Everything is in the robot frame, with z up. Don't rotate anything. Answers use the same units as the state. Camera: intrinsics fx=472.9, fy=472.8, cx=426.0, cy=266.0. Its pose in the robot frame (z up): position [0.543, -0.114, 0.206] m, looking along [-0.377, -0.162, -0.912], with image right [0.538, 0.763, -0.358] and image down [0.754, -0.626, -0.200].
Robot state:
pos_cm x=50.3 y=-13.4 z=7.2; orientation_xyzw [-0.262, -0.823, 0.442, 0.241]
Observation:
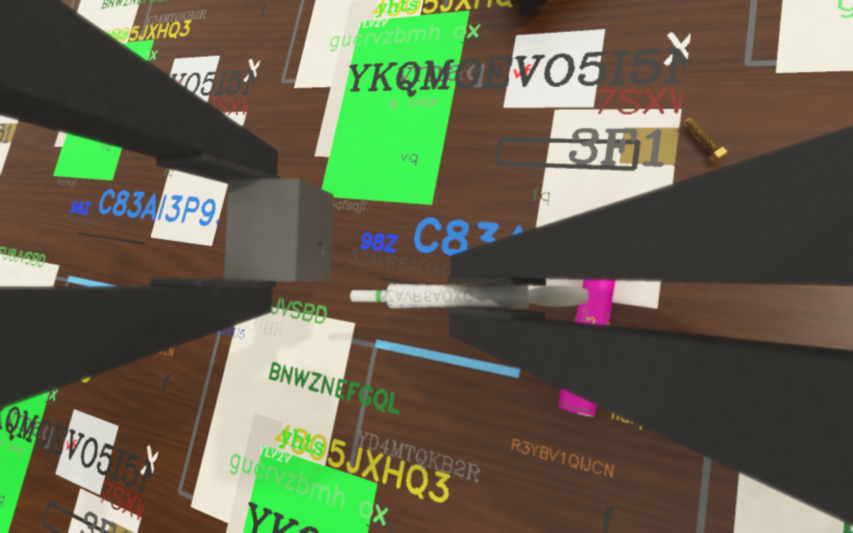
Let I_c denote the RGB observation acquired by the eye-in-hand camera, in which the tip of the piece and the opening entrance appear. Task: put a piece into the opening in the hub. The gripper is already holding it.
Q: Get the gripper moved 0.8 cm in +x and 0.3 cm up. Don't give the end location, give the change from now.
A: x=0.8 y=0.0 z=0.3
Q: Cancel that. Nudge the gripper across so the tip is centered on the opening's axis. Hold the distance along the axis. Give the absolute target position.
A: x=49.9 y=-12.5 z=9.7
